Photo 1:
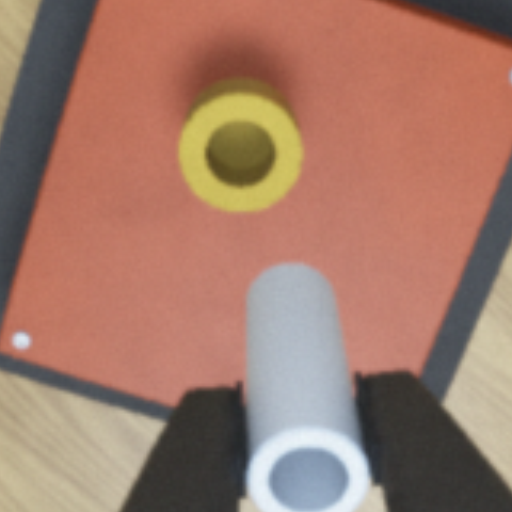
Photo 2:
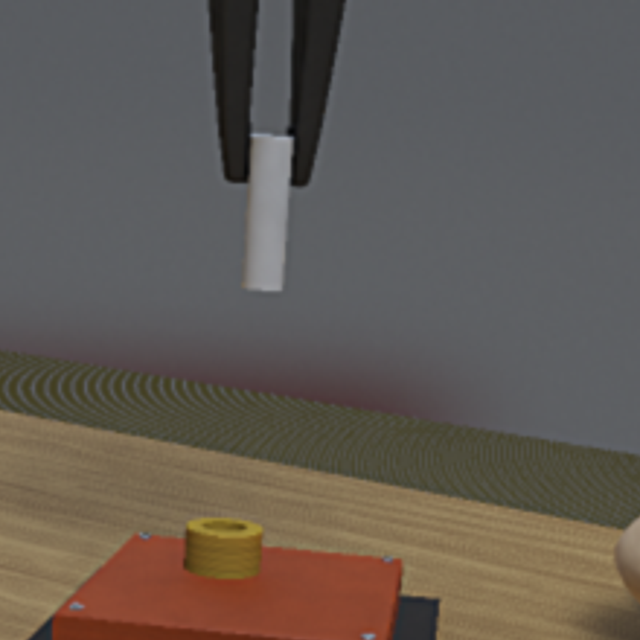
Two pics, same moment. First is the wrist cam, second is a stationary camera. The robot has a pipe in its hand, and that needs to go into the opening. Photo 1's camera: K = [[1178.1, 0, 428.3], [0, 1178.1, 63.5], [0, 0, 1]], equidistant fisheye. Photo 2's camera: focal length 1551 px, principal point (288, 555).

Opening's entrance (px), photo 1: (240, 154)
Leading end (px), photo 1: (291, 305)
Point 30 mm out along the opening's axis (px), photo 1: (239, 201)
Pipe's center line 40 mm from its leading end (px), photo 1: (305, 446)
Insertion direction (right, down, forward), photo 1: [-0.15, -0.21, 0.97]
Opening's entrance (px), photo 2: (224, 526)
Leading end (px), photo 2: (262, 288)
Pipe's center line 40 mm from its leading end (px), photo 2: (270, 160)
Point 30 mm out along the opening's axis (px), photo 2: (230, 437)
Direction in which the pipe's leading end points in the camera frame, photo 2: [-0.07, 0.97, 0.24]
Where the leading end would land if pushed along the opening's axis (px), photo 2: (246, 526)
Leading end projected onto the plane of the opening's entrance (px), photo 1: (277, 151)
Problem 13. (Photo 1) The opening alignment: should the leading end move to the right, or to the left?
Left
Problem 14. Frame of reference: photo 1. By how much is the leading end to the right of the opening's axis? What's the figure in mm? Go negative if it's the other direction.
+8
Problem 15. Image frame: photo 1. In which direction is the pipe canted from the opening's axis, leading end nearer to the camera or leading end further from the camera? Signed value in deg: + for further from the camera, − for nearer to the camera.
0
